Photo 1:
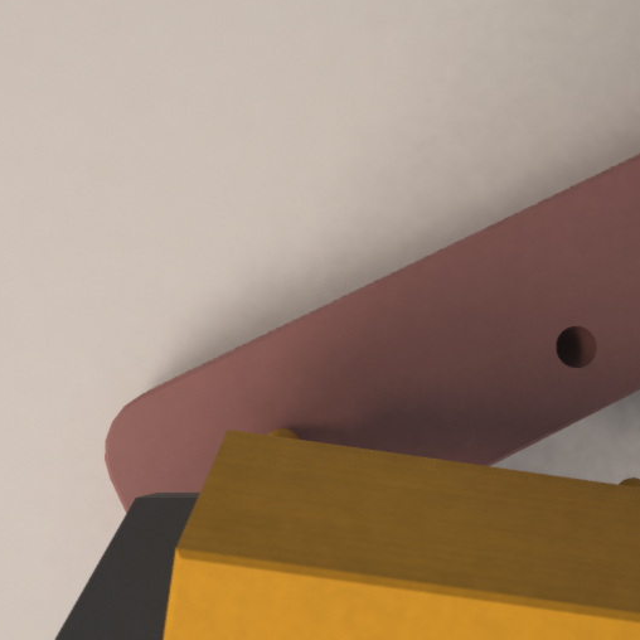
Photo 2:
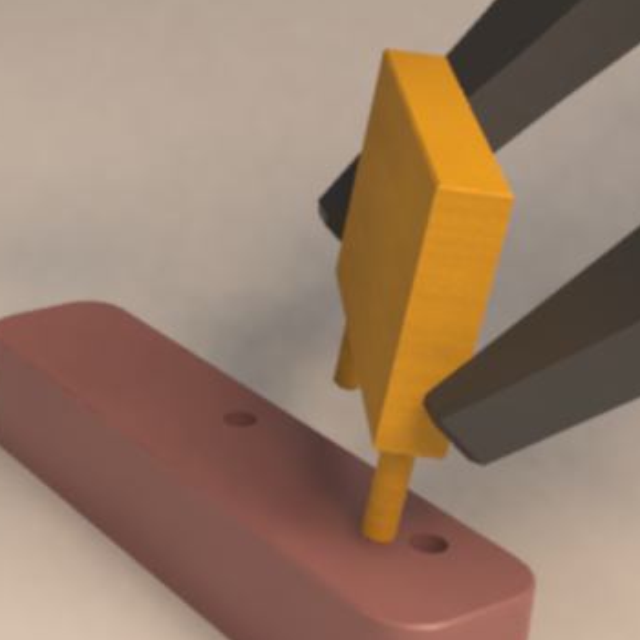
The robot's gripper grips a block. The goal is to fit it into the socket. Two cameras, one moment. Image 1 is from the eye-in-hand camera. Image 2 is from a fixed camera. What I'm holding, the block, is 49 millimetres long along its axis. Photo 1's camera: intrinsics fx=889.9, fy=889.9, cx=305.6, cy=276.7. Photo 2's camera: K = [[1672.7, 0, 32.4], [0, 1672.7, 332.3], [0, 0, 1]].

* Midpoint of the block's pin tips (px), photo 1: (456, 470)
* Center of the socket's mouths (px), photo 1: (425, 422)
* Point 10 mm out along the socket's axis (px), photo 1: (445, 431)
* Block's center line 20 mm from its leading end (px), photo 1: (494, 526)
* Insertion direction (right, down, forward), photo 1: [-0.07, 0.07, 0.99]
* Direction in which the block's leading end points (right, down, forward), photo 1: [0.00, -0.03, 1.00]
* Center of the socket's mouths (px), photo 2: (327, 476)
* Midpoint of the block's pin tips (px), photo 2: (360, 455)
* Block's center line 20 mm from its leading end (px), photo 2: (392, 324)
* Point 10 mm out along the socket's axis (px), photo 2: (333, 409)
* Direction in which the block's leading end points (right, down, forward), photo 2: [-0.11, 0.88, 0.46]
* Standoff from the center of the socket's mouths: 1 mm
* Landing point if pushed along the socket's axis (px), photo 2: (359, 464)
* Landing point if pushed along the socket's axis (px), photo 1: (453, 468)
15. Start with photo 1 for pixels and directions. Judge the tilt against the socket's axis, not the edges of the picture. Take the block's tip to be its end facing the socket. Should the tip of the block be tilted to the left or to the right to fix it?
The tip should be tilted to the left.
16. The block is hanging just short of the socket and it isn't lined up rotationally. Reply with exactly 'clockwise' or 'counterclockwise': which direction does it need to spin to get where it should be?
counterclockwise
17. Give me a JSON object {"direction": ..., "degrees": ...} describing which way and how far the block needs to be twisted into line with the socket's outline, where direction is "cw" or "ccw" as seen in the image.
{"direction": "ccw", "degrees": 34}
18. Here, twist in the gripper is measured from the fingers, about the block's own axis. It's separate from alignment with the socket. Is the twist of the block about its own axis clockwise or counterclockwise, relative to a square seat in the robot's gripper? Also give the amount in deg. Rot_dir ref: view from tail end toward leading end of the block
8° clockwise
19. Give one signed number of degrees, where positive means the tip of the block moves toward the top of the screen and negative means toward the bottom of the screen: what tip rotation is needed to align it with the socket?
-6
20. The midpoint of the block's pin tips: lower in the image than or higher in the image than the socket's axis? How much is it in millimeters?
5 mm lower
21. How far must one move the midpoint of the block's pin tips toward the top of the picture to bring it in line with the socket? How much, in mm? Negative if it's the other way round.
5
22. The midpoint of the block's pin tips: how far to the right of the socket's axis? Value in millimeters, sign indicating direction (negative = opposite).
3
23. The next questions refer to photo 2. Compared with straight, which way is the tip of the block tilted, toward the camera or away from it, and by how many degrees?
Away from the camera, 2°
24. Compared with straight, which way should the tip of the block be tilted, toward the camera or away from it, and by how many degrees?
Toward the camera, 2°
